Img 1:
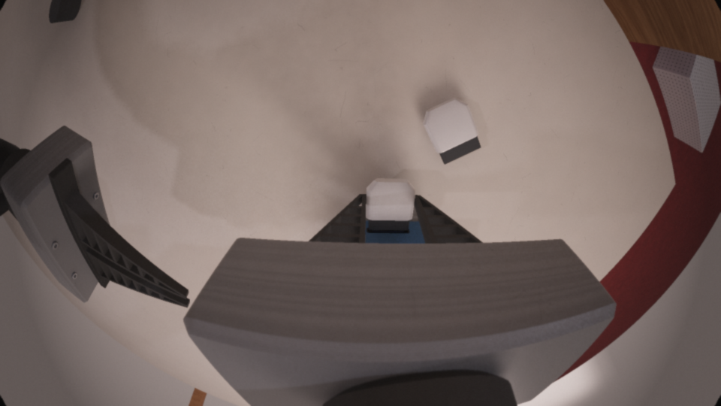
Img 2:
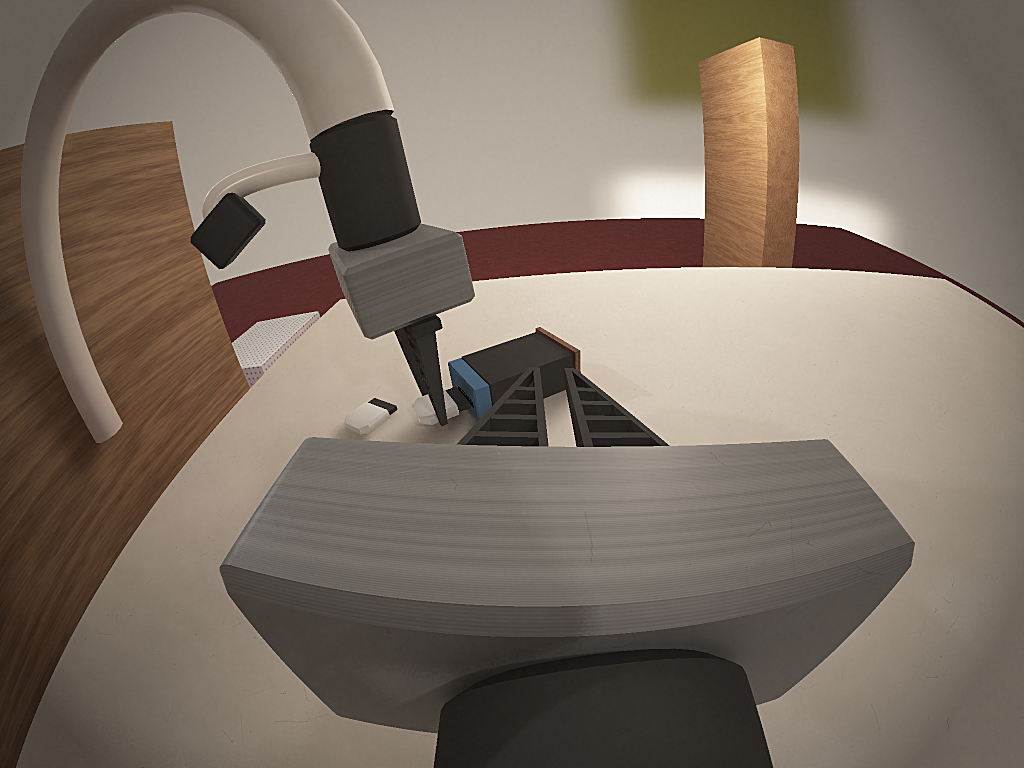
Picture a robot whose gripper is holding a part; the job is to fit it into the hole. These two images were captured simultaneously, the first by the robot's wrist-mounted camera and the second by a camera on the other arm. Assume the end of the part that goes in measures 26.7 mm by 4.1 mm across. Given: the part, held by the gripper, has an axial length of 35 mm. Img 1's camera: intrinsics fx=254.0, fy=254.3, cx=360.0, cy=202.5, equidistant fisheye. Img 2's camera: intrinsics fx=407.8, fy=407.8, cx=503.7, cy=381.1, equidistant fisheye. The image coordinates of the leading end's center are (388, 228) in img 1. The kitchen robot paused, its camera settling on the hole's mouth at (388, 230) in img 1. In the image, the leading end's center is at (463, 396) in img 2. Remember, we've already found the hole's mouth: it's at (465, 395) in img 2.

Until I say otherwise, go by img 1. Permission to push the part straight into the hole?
Yes. It's lined up and straight, so push it straight in.
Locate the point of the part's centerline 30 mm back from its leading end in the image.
(391, 188)
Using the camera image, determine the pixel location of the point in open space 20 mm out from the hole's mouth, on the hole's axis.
(390, 204)
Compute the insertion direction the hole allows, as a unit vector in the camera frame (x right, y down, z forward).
[0.00, 0.86, 0.52]
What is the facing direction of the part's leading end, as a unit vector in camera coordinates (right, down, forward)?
[0.00, 0.86, 0.52]
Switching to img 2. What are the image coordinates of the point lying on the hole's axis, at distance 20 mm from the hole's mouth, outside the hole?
(438, 405)
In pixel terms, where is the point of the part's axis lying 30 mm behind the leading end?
(423, 411)
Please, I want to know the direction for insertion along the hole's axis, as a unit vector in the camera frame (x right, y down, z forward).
[0.88, -0.33, 0.34]
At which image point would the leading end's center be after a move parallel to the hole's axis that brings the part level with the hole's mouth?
(465, 395)
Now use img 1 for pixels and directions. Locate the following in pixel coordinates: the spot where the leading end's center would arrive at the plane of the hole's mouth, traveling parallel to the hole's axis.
(388, 230)
